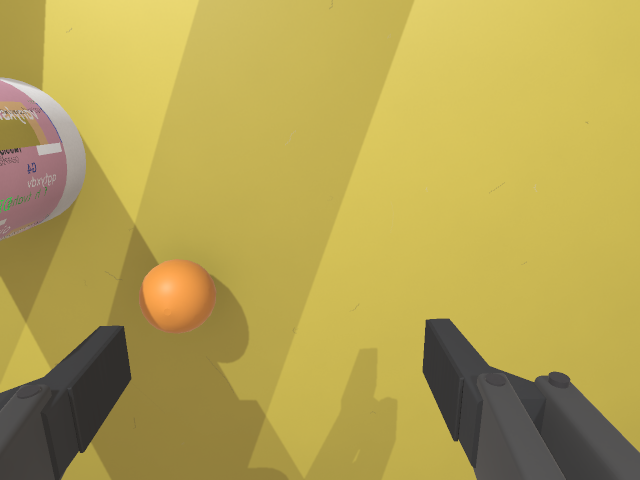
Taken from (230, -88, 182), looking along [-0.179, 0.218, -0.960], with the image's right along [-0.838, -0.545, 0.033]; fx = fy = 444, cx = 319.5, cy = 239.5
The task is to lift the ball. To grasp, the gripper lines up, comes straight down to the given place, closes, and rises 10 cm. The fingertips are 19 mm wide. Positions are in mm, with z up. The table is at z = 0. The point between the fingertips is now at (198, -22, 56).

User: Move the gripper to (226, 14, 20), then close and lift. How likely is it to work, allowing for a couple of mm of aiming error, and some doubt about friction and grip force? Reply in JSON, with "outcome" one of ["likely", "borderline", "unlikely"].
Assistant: {"outcome": "borderline"}

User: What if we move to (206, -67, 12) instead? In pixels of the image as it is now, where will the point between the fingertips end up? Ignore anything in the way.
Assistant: (330, 193)

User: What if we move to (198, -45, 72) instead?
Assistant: (318, 316)
